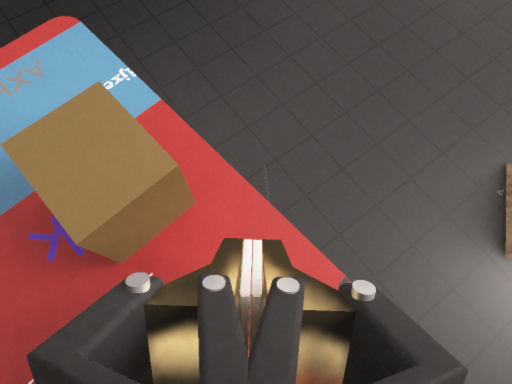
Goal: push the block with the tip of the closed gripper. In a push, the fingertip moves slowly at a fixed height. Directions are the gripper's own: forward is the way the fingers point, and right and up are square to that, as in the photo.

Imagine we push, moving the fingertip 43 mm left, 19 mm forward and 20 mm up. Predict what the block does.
It slides along with almost no turn.
